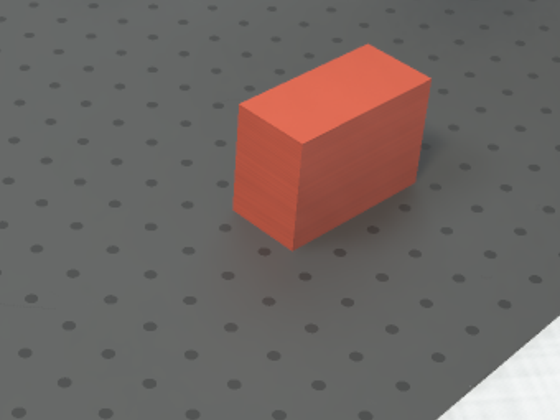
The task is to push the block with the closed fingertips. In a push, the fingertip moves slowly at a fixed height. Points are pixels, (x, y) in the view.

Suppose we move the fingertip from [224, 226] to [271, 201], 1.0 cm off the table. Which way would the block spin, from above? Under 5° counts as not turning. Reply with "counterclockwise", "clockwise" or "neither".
neither
